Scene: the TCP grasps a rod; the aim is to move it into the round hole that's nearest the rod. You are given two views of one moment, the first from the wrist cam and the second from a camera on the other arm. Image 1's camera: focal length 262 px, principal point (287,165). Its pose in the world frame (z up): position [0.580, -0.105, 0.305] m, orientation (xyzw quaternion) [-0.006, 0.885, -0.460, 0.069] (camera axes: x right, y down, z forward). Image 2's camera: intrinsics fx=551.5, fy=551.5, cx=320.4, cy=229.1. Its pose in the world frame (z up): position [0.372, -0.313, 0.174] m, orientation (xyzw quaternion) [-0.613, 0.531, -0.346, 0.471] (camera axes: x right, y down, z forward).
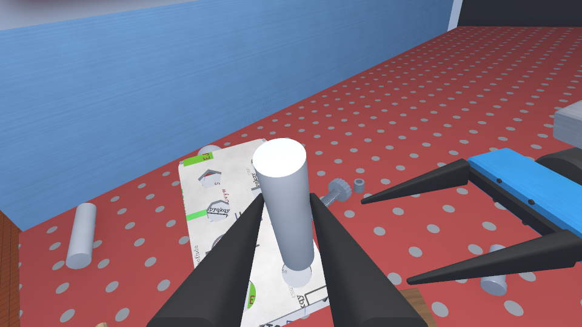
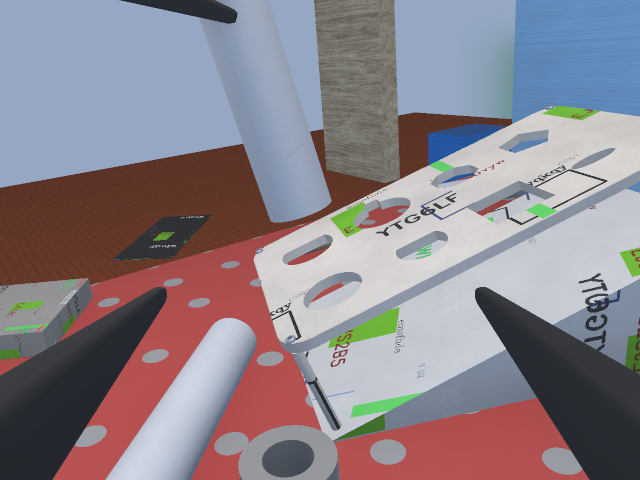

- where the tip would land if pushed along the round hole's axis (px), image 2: (337,288)

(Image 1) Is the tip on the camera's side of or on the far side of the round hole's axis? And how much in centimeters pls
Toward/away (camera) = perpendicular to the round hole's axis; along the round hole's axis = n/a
far side, 0.3 cm

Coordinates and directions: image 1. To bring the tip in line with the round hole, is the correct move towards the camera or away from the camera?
towards
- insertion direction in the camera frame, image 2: [0.39, 0.85, 0.36]
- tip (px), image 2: (300,209)
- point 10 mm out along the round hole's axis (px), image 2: (324,273)

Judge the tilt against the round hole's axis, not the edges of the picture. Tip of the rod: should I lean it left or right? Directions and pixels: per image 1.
Left.

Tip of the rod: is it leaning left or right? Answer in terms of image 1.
Right.
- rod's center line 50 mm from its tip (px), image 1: (292,227)
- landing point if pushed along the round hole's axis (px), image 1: (296,268)
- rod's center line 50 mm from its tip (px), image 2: (264,102)

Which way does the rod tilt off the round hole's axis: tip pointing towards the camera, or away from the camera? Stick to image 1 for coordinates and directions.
towards

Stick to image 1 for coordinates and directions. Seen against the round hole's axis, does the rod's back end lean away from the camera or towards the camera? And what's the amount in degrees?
away, 4°
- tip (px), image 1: (298,254)
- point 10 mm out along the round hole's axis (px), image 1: (297,268)
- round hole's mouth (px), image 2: (332,290)
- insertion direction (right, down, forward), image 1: [0.00, 0.61, 0.80]
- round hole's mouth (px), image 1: (296,271)

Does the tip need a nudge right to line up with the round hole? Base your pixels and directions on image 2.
no

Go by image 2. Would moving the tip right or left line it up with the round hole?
left
